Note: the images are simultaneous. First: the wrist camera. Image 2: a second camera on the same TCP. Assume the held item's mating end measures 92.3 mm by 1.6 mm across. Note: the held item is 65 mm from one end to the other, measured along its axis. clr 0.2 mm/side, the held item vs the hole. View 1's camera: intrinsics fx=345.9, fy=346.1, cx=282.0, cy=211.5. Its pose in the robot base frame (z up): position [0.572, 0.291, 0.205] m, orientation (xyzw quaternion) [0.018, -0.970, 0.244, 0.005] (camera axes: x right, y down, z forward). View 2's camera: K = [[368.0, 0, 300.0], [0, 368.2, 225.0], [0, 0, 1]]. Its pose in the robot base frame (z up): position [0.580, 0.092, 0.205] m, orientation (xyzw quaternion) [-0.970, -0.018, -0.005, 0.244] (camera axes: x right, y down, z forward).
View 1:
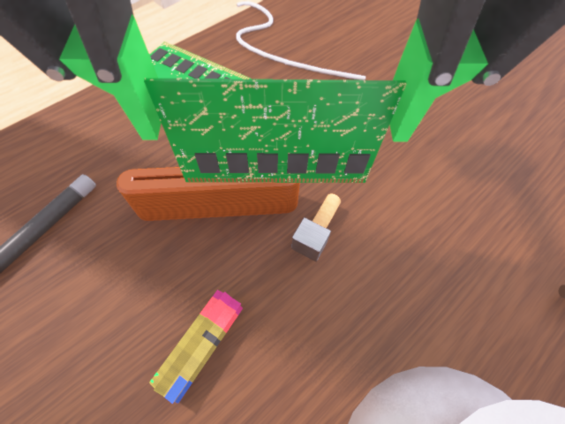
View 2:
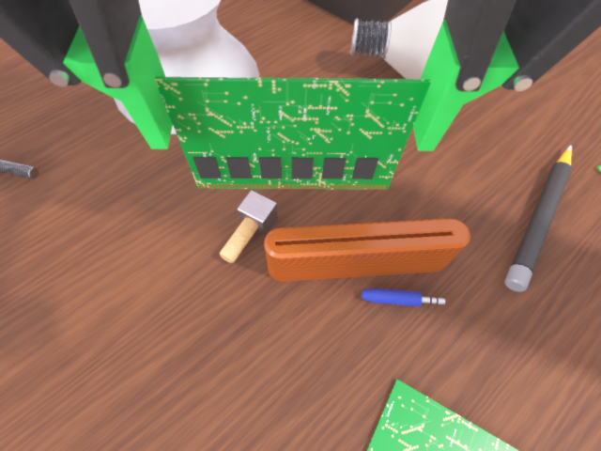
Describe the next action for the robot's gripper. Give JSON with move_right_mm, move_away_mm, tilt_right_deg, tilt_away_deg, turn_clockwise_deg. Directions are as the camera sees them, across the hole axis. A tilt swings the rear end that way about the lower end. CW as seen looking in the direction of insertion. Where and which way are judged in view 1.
{"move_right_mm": -33.5, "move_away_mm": 23.6, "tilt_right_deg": 0, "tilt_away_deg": 0, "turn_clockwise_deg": -4}
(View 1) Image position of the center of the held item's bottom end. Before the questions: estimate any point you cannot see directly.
[275, 181]
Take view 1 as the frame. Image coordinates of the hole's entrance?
[213, 174]
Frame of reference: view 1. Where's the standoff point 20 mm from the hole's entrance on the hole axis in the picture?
[207, 153]
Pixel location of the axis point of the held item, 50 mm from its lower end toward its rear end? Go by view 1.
[276, 110]
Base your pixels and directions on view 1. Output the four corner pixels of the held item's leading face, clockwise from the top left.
[190, 179], [360, 180], [360, 183], [190, 182]
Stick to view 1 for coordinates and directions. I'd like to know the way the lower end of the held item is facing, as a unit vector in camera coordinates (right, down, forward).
[-0.02, 0.47, 0.88]
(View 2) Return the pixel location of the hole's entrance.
[365, 237]
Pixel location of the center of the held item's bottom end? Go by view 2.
[293, 187]
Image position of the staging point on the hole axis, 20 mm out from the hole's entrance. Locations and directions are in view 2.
[372, 218]
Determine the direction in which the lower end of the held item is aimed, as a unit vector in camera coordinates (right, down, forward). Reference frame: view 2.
[-0.02, 0.47, 0.88]
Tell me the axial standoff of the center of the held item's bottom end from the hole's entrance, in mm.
20 mm
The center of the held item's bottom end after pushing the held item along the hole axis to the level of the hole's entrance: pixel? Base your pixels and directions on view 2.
[293, 208]
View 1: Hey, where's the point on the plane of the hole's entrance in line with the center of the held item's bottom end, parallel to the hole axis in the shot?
[275, 200]
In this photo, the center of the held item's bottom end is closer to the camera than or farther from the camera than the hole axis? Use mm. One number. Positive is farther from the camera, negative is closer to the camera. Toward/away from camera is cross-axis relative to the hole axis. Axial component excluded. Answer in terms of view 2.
10
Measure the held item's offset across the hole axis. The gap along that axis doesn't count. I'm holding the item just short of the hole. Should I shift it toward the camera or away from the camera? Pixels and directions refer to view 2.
I should shift it toward the camera.
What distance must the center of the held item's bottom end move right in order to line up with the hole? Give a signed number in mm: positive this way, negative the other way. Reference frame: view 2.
40
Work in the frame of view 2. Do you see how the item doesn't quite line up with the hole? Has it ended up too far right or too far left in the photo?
It's ended up too far left.
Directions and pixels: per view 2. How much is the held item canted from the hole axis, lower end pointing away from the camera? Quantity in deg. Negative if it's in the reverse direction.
0
